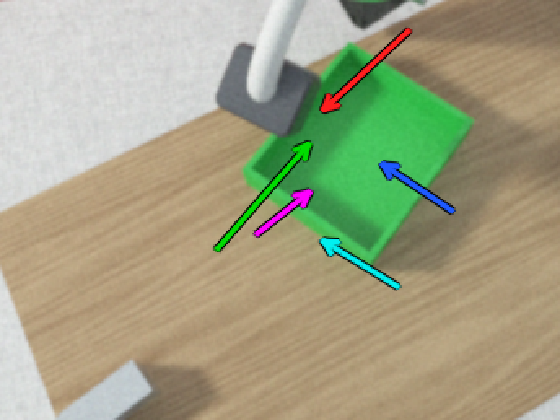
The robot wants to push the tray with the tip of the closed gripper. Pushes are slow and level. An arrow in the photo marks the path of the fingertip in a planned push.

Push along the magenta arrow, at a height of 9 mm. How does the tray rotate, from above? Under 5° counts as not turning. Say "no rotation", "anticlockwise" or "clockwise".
no rotation
